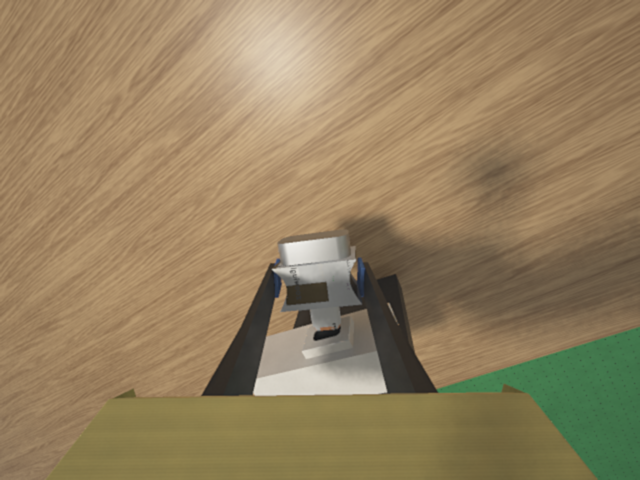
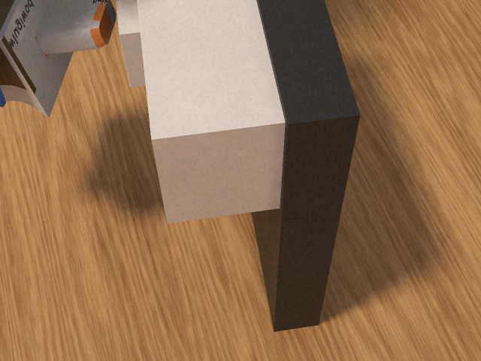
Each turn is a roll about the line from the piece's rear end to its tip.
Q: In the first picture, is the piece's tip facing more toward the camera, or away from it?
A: away
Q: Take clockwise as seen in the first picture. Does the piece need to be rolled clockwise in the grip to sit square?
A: no
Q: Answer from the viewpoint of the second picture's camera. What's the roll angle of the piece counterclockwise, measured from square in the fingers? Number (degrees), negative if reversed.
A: 6
